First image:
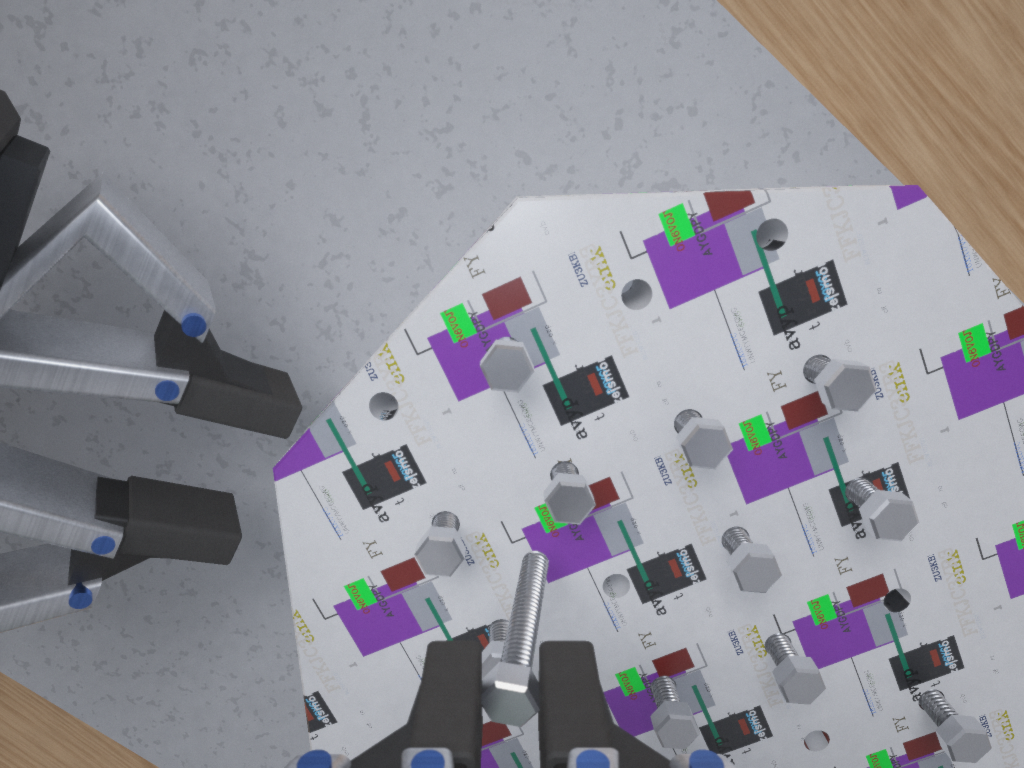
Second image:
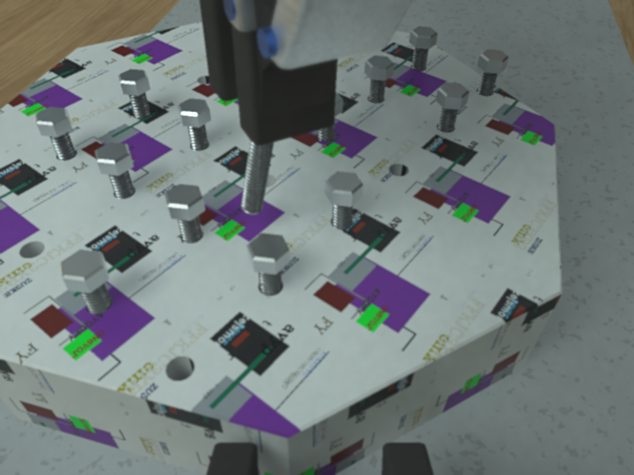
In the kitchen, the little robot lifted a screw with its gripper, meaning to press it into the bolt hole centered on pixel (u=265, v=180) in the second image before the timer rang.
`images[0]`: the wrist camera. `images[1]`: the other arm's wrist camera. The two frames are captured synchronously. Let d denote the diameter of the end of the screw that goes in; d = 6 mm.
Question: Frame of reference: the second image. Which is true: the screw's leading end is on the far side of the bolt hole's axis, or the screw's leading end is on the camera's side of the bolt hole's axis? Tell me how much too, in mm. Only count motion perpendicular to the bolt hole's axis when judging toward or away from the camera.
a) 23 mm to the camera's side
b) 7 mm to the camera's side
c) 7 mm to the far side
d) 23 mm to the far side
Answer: a

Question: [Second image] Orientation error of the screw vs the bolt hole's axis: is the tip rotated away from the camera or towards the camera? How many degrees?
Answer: Away, 6°

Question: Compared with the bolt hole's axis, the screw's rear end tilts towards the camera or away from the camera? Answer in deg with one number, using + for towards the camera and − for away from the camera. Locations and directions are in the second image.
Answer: 6

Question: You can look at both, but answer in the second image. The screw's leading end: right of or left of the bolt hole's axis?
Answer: Left

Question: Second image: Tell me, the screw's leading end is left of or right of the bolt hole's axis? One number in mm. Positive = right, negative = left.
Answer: -5
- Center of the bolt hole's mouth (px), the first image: [616, 586]
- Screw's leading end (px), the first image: [535, 561]
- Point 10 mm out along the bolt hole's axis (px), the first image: [622, 610]
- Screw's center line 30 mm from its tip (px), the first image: [516, 662]
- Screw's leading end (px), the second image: [251, 207]
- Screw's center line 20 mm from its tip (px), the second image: [260, 153]
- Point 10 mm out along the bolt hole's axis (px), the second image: [263, 155]
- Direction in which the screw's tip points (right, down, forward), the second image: [-0.20, 0.63, 0.75]
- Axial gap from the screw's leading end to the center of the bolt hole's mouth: 10 mm
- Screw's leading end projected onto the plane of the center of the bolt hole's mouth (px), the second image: [254, 232]
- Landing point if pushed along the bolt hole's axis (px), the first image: [534, 539]

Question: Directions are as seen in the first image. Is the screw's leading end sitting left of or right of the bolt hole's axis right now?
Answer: Left

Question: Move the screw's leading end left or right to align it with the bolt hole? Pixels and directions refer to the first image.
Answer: Right
